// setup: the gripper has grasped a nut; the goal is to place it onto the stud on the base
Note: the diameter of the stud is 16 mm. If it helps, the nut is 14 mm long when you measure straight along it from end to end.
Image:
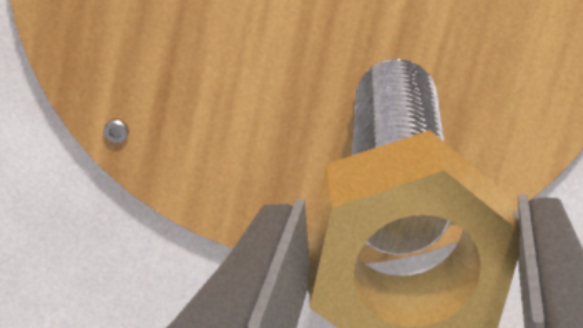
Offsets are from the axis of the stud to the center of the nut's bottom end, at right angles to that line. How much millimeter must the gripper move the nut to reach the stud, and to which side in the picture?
0.6 mm to the left

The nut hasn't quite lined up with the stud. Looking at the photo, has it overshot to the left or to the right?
It has overshot to the right.

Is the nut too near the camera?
Yes

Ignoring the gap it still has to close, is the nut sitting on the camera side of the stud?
Yes

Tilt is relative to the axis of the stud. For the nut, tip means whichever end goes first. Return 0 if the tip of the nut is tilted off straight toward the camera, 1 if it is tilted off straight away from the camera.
0

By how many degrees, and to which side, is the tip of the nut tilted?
6° to the left
